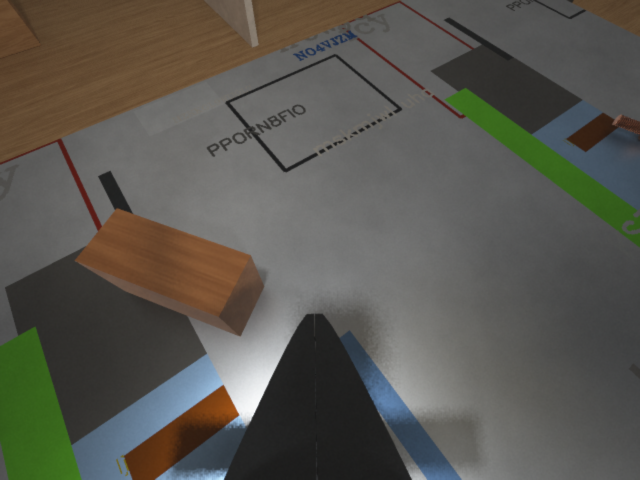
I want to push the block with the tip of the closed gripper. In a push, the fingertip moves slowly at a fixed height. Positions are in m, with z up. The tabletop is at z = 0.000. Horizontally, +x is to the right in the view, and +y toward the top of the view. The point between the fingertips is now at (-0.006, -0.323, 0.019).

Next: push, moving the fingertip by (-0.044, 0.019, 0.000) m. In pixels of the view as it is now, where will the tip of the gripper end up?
(225, 286)

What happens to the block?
It slides along with almost no turn.

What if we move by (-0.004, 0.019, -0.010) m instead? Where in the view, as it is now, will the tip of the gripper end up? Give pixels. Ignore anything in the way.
(306, 292)

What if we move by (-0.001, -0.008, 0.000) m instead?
(313, 344)

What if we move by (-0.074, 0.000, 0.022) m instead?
(131, 313)

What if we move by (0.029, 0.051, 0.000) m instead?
(368, 230)
